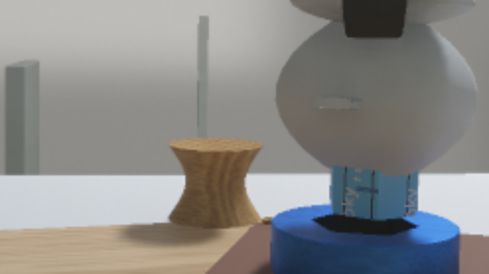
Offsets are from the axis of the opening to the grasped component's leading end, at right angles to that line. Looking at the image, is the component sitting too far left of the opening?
No
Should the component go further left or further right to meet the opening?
left
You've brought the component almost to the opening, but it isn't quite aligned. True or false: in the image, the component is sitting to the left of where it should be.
False
